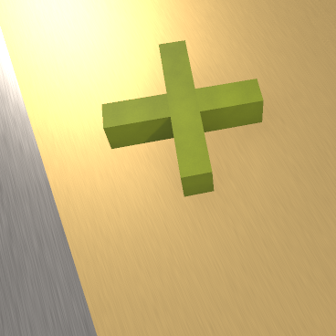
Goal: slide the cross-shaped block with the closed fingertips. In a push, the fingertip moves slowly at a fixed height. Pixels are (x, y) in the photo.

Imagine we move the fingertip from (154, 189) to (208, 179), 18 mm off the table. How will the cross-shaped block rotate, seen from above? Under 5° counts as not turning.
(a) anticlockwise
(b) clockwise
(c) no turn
a

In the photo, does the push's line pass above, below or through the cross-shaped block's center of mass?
Below it

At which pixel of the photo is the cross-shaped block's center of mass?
(184, 113)

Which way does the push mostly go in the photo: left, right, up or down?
right
